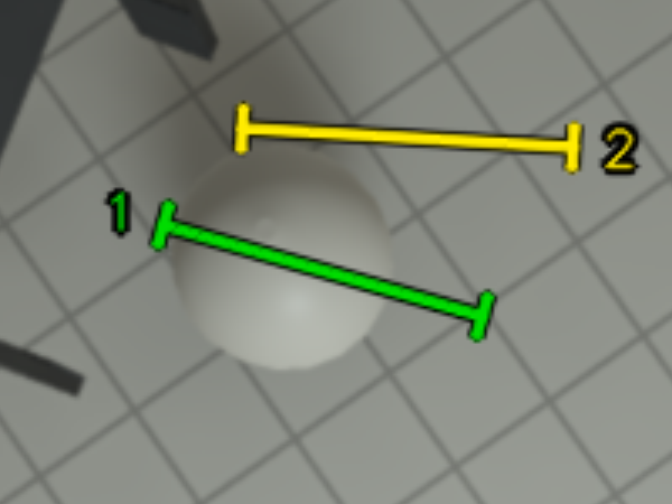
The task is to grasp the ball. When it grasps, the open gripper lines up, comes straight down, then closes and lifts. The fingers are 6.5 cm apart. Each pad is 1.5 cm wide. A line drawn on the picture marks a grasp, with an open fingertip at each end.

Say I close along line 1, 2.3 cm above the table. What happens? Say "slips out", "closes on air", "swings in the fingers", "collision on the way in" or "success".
success
